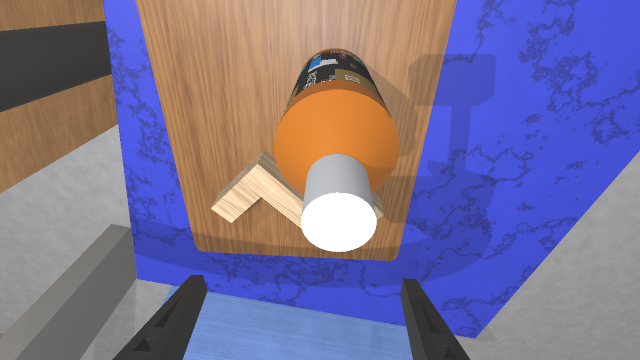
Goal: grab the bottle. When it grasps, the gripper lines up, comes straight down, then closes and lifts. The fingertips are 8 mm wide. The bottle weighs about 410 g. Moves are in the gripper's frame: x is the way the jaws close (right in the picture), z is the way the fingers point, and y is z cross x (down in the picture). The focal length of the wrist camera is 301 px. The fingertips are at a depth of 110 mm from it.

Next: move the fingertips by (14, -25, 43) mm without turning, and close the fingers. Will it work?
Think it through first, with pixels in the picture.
Open fingertips: (257, 168) and (420, 169)
Their height above the table: 171 mm
Way in: clear.
The fingers overlap it by 30 mm from their tips.
Width at the pads: 27 mm
Once gripped, the pads press on it head-on.
Weight: about 410 g
Center of mass: (335, 116), 7 mm horizontally from the middle of where it's gripped
The pads can hold that.
Answer: Yes.

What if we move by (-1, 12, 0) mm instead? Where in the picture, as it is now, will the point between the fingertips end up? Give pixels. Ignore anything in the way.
(302, 305)

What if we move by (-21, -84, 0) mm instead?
(191, 30)
